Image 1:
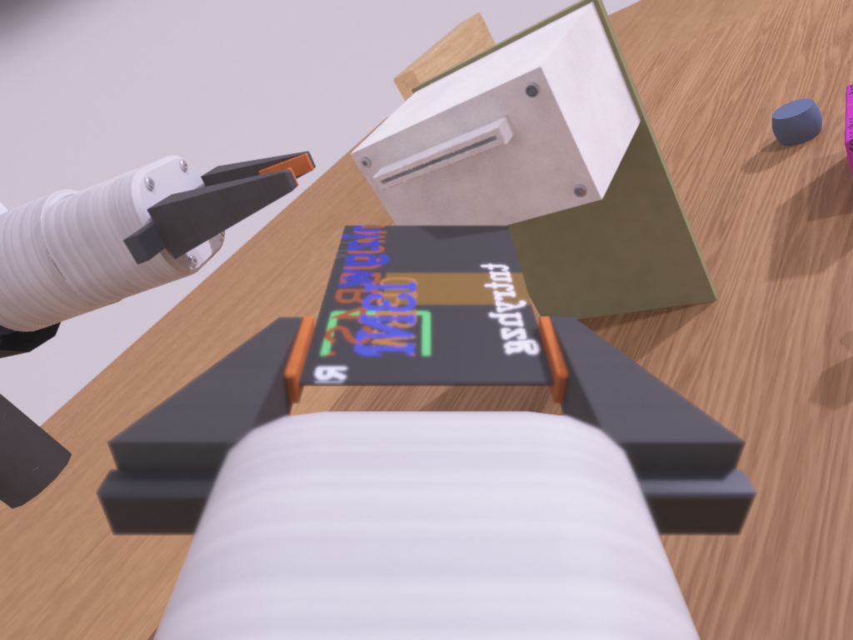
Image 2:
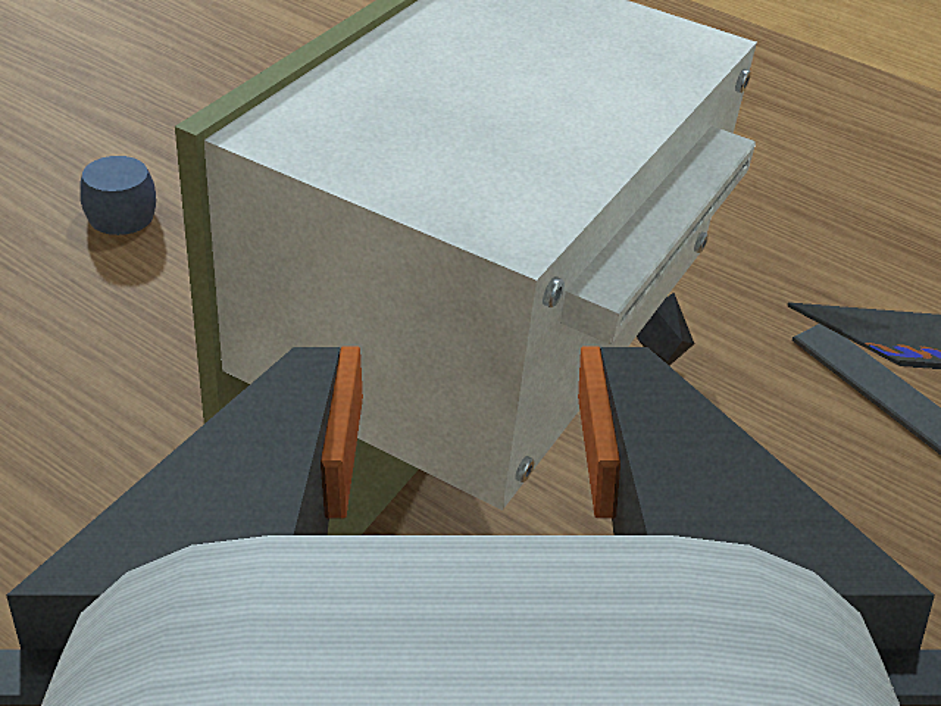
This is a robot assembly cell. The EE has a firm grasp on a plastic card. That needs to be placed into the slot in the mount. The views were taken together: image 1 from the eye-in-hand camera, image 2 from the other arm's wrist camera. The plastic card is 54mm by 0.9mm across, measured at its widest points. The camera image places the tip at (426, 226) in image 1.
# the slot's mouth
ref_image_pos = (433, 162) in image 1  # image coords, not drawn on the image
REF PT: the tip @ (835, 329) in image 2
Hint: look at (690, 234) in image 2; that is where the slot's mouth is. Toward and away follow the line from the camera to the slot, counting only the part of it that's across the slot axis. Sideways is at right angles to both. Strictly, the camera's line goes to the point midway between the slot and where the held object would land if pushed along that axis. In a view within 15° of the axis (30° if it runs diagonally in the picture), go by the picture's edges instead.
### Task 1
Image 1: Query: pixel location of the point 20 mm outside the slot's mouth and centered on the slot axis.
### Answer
(408, 191)

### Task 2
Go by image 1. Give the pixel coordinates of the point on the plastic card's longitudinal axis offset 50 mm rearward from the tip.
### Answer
(426, 300)

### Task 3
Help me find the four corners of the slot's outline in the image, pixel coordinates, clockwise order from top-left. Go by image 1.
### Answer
(381, 180), (493, 136), (495, 140), (383, 183)

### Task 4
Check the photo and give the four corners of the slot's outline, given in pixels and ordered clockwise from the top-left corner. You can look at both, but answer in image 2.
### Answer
(747, 161), (745, 168), (623, 321), (625, 314)

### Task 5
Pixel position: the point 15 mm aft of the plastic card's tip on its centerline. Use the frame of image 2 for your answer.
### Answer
(922, 336)

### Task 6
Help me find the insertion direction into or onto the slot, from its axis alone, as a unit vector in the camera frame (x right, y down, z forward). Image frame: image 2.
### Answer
[-0.86, -0.39, 0.33]

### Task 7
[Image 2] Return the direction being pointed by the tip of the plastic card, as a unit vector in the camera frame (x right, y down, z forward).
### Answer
[-1.00, -0.08, -0.06]

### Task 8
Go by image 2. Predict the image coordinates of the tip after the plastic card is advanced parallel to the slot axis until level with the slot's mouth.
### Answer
(688, 271)

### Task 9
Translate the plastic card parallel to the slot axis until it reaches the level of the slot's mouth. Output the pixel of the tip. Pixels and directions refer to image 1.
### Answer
(459, 184)

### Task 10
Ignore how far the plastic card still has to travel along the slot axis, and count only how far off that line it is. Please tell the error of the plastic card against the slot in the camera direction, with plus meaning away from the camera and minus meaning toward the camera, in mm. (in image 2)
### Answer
+10.4 mm

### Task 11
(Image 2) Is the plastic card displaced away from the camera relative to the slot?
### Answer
Yes

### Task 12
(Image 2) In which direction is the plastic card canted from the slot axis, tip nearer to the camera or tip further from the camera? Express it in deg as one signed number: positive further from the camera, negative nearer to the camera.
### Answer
-25.7

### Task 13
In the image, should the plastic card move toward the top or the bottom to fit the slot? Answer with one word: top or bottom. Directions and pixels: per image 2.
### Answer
top

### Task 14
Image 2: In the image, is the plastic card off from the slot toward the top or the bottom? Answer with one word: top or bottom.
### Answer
bottom

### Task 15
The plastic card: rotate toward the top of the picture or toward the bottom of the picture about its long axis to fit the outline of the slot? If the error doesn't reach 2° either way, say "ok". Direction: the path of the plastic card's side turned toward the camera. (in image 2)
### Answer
down

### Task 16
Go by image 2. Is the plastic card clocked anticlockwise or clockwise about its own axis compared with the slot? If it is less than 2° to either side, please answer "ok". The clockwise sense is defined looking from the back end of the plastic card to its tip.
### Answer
clockwise

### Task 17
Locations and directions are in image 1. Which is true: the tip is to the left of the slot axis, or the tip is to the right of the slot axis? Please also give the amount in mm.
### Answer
right, 12.0 mm

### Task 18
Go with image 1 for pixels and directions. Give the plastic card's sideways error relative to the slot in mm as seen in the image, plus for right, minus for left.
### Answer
+12.0 mm

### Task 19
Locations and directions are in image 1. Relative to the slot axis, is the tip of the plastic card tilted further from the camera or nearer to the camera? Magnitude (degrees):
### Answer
further, 27.6°

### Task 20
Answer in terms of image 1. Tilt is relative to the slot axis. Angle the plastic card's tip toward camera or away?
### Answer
toward
